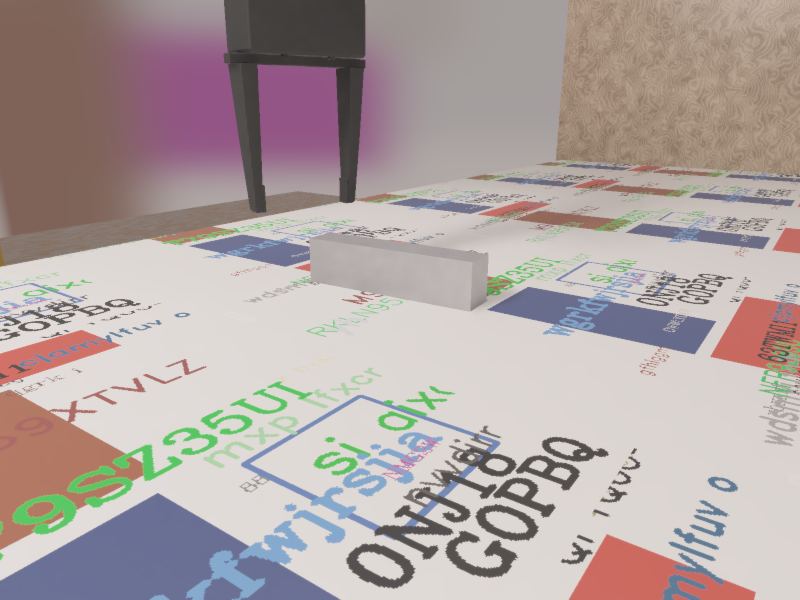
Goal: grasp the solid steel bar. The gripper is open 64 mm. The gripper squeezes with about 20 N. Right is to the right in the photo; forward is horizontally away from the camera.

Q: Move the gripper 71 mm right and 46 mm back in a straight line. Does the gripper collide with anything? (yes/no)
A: no
